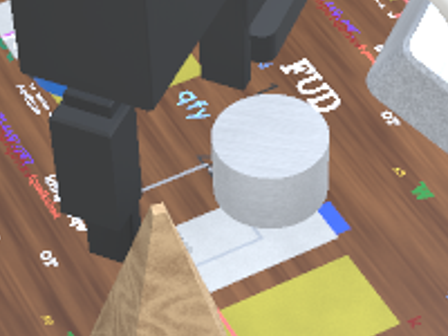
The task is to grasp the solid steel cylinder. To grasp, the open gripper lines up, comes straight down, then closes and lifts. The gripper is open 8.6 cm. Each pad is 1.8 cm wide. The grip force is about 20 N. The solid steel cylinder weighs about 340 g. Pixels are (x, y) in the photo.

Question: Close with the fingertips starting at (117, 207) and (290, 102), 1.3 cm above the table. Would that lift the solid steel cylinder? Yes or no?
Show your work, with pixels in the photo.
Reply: Way in: clear.
The fingers overlap it by 1.5 cm from their tips.
They only catch its edge, so the first finger pushes it aside.
Answer: No
